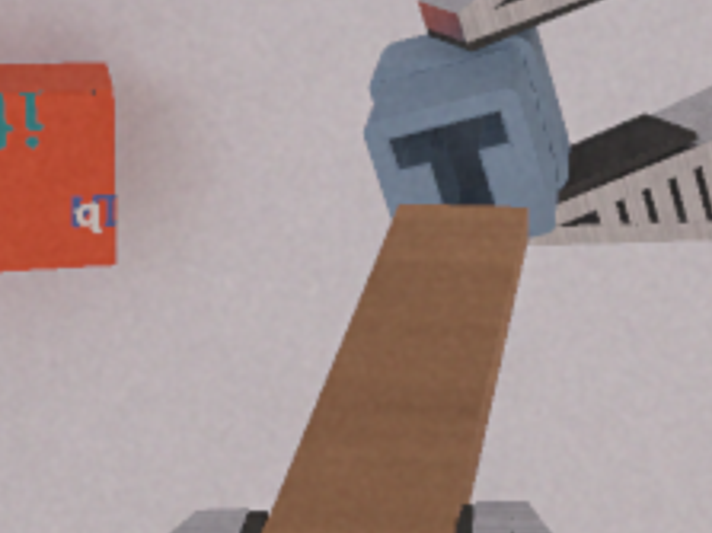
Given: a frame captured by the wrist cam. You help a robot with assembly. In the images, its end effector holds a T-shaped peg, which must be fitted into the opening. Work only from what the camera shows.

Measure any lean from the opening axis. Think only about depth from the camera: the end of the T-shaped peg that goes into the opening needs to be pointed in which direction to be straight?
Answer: Away from the camera
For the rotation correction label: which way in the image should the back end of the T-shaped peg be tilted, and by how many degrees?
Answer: Right, 3°
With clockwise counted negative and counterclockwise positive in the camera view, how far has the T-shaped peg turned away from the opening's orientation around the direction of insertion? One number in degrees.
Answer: -15°
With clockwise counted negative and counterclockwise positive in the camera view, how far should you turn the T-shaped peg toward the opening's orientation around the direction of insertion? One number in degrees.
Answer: +15°
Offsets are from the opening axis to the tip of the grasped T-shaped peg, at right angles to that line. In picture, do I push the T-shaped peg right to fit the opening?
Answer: No
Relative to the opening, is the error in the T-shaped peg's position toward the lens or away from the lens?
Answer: Toward the lens
